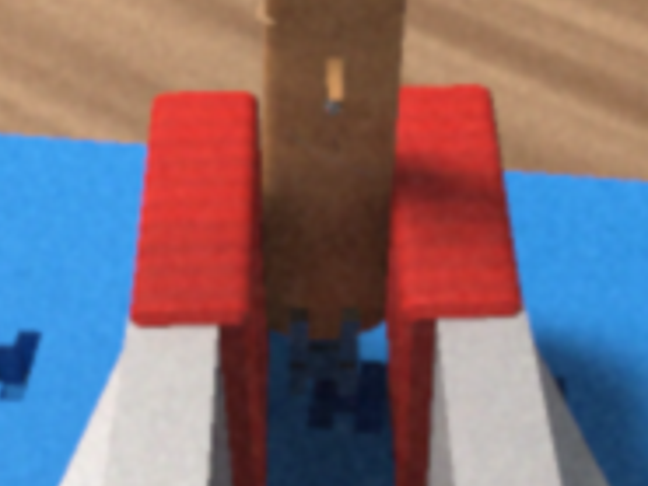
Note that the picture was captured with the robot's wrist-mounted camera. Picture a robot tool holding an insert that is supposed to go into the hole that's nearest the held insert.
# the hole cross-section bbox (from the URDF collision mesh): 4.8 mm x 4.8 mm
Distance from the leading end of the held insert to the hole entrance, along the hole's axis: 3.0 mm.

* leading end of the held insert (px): [321, 364]
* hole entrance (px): [347, 394]
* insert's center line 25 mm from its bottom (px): [331, 96]
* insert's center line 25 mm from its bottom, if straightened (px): [314, 98]
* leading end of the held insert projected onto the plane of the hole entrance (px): [322, 390]
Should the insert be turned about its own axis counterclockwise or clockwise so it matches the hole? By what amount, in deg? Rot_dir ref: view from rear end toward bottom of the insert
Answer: clockwise, 6.7°
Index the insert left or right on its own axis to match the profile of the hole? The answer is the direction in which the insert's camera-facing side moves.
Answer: left
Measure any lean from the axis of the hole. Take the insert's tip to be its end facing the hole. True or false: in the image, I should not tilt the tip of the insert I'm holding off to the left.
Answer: True
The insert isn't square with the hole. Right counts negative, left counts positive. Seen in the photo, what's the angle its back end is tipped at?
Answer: -2.1°
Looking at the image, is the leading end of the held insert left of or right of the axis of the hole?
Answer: left
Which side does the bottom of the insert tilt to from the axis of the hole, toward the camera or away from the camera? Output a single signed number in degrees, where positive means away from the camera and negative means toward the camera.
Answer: -0.3
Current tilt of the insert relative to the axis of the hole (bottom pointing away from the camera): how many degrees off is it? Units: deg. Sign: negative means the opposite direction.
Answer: -0.3
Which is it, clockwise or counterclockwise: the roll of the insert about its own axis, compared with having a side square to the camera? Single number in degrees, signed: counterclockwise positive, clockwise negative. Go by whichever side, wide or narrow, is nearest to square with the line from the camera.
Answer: 3.1
